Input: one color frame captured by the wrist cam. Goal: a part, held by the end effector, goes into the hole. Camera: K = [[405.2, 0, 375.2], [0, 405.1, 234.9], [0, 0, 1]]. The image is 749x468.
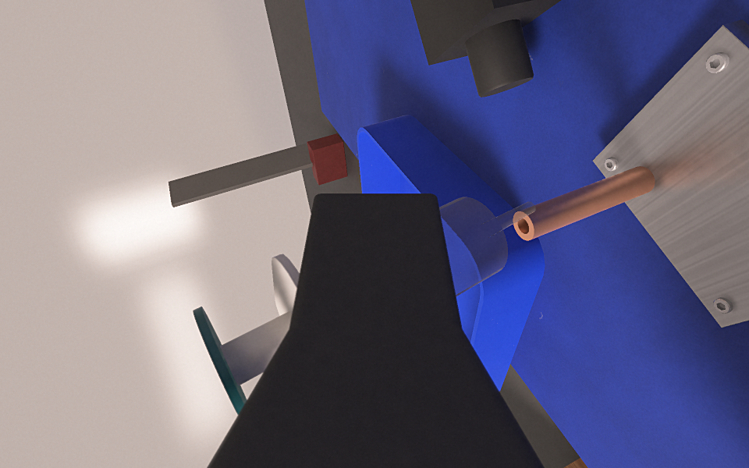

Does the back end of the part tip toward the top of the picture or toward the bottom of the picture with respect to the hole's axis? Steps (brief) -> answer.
Tip at [530, 206]
50 mm back along its center line: [364, 294]
If it were straight, that would be at [348, 275]
The difference has a component of 23.2 px toward the bottom of the picture
At about 4.68 px/mm, that's 23.2 / 4.68 = 5.0 mm
Its back end leans asin(5.0 / 50) = 6° that way, so its tip points toward the top of the picture
=> down
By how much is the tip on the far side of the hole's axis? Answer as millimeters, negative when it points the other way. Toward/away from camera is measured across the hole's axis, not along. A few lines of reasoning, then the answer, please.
Tip at [530, 206], hole at [523, 226]
Gap along the axis ≈ 0.4 mm
Pushed straight in, it lands at [532, 206]
Its miss has a component of 15.7 px nearer to the camera
Scale that way ≈ 2.33 px/mm
Offset = 15.7 / 2.33 = 6.7 mm
=> -6.7
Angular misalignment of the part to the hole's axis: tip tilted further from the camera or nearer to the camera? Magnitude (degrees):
8° further
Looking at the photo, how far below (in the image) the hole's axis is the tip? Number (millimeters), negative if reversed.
-3.9
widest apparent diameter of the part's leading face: 12 px
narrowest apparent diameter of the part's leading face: 8 px
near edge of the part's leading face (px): [534, 205]
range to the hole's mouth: 11.6 cm
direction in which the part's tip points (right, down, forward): [0.84, -0.39, 0.39]
